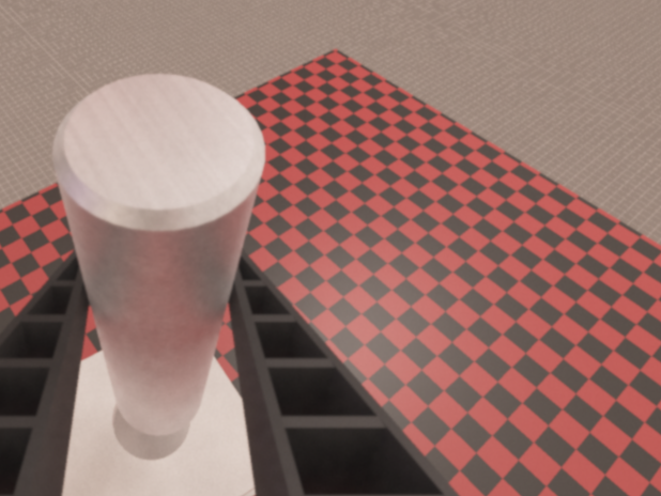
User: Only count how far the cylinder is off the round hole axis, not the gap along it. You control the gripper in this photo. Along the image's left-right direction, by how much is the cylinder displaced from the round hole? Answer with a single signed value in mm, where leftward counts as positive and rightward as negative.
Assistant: -3.1 mm
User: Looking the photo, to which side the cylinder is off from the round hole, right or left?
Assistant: Right
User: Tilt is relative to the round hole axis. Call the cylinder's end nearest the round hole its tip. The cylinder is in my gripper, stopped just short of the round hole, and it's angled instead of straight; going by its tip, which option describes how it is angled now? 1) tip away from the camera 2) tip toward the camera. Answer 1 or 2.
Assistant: 1
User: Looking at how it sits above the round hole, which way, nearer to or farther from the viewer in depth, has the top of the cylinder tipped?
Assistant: Toward the viewer
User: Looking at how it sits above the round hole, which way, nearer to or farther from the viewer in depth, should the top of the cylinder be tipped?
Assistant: Away from the viewer
